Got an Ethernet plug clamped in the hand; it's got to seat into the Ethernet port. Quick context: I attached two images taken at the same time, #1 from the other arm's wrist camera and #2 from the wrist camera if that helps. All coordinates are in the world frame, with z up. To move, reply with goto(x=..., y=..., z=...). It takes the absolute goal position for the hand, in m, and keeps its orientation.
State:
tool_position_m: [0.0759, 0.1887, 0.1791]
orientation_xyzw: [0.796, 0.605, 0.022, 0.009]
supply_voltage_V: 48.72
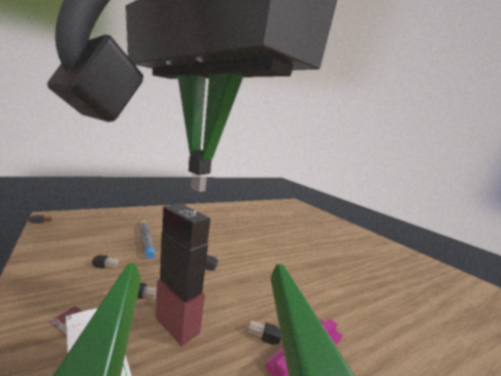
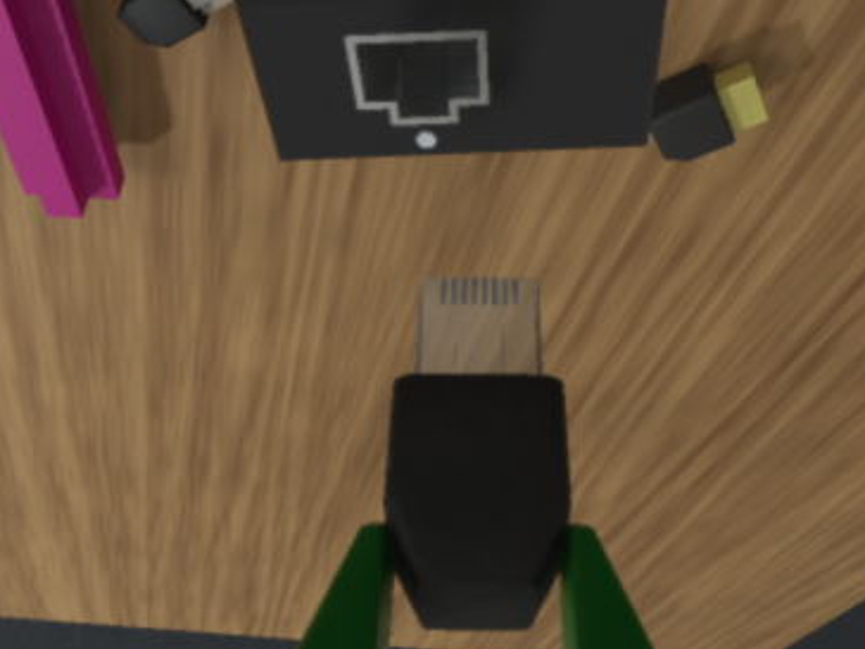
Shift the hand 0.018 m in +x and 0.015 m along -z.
goto(x=0.0939, y=0.1887, z=0.1641)
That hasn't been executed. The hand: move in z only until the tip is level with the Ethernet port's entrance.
goto(x=0.0759, y=0.1887, z=0.1610)
